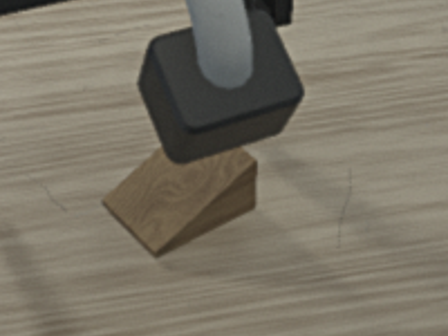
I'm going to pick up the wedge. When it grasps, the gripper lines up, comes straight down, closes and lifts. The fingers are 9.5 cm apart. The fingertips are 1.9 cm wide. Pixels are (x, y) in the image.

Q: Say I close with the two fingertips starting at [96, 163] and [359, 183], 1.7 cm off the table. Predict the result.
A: It slips out of the fingers as they lift.
